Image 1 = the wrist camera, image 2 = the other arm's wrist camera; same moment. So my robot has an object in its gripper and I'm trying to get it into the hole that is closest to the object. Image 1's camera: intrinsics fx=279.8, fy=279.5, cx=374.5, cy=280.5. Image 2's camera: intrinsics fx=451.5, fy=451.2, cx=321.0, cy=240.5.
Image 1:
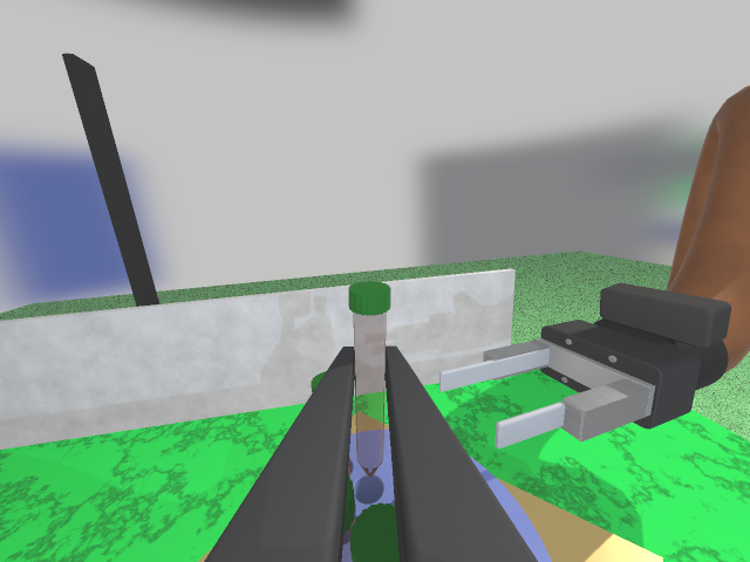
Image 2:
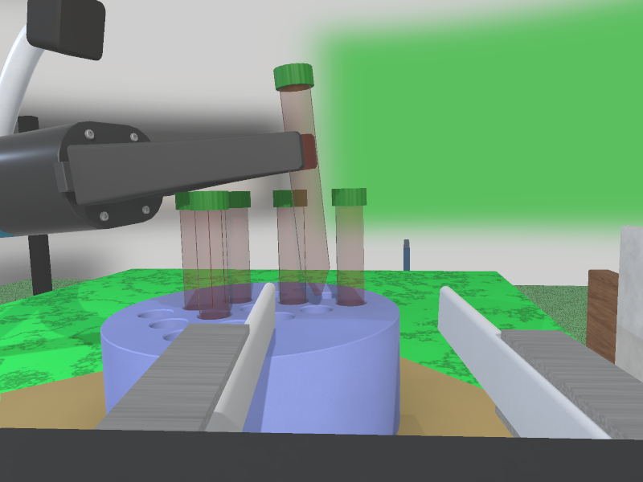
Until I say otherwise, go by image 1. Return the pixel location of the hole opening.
[368, 488]
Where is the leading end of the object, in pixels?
[370, 473]
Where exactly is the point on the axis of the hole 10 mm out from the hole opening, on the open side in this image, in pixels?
[366, 474]
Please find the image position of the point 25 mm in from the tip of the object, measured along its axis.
[370, 440]
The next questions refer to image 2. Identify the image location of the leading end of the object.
[318, 294]
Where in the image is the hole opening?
[316, 309]
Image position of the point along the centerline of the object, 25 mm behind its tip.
[312, 247]
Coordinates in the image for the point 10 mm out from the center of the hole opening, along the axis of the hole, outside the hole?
[315, 290]
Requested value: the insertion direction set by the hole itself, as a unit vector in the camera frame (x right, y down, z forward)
[0.02, 0.99, 0.10]
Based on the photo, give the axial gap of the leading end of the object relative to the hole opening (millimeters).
8.2
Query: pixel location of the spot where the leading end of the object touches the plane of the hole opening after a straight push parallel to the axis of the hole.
[318, 310]
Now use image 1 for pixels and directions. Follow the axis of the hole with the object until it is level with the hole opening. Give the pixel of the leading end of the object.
[371, 484]
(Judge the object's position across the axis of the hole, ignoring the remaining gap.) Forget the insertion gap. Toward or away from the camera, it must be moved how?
Toward the camera
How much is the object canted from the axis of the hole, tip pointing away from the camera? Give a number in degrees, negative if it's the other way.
+4
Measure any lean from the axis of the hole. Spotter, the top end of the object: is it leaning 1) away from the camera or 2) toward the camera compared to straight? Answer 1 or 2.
2
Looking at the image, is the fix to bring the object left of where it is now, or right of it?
The fix is to bring it left.
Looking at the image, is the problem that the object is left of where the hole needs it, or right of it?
It's right of it.
